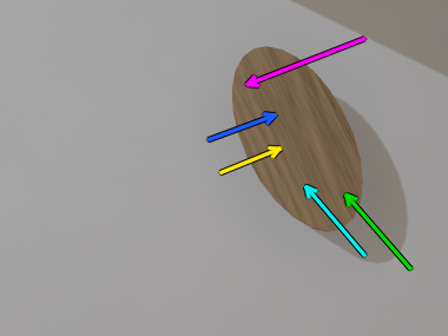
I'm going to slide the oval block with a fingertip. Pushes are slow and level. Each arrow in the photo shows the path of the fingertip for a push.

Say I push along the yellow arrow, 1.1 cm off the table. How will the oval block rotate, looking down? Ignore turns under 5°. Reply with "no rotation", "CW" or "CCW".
no rotation
